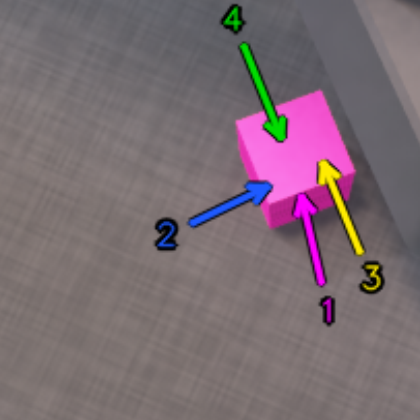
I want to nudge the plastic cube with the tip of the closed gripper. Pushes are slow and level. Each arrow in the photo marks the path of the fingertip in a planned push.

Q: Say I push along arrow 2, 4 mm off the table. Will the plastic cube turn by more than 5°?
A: No
